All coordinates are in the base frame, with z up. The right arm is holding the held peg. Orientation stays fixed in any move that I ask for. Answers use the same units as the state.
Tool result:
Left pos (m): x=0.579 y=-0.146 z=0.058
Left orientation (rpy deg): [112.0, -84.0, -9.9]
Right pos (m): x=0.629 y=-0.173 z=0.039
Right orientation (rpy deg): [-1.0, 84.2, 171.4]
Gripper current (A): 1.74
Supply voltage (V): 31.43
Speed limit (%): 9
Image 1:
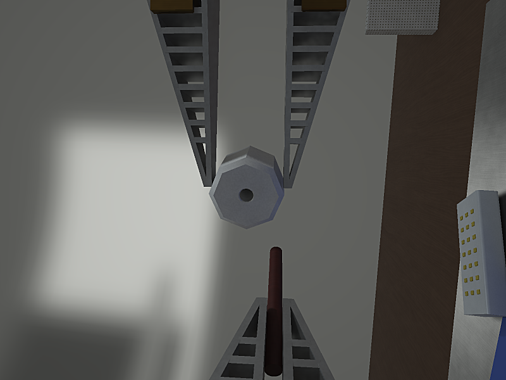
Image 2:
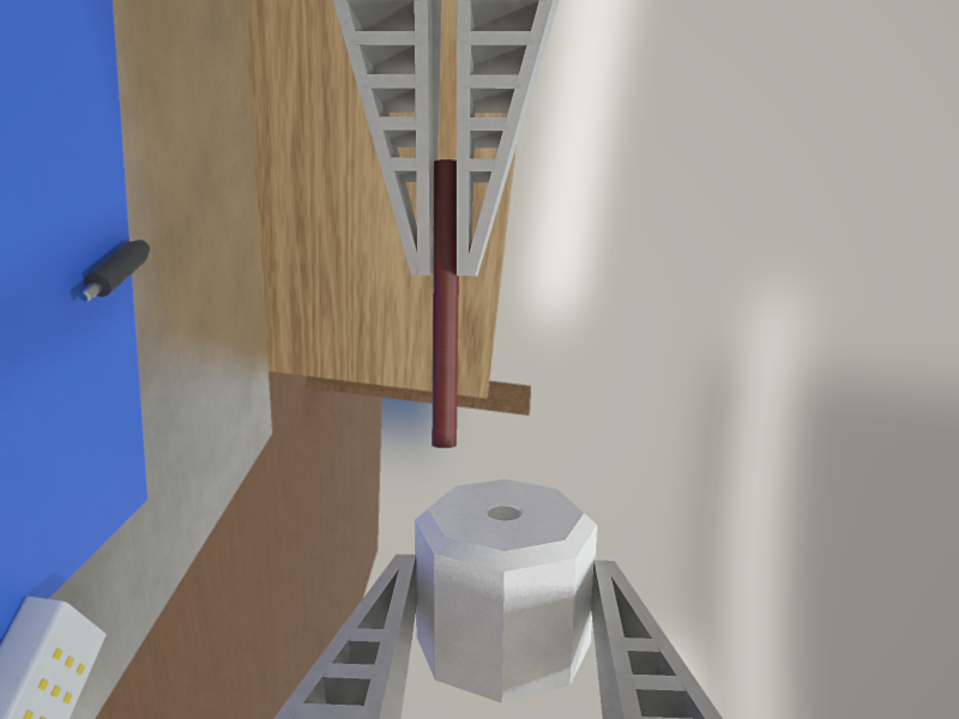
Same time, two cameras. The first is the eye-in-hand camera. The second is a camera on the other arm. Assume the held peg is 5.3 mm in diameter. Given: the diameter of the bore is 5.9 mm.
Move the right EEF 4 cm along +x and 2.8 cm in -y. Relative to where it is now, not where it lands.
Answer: x=0.040 y=-0.028 z=0.000
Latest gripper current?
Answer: 1.74 A
